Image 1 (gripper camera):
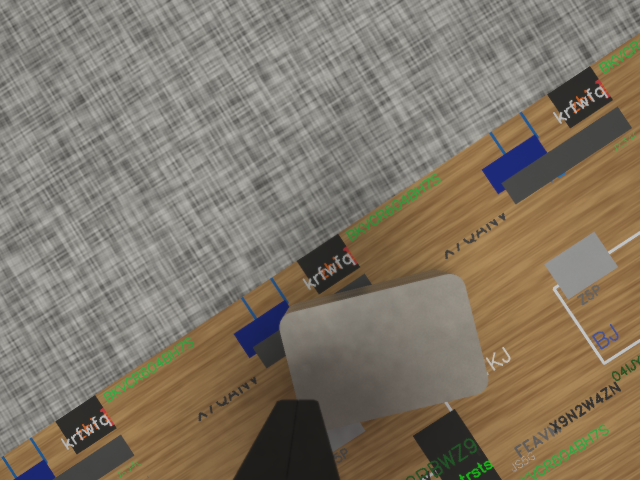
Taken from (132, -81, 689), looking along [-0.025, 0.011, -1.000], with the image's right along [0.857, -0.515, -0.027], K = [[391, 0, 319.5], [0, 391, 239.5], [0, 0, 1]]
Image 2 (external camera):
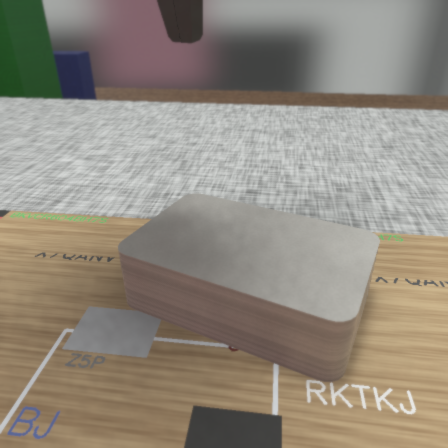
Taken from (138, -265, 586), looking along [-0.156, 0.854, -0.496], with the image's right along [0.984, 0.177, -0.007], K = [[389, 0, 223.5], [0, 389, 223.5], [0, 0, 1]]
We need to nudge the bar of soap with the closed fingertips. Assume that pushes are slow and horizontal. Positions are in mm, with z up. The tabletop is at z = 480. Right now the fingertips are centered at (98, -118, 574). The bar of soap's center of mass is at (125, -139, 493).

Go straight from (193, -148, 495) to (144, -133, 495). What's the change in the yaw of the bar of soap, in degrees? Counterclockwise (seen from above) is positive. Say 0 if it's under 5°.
9
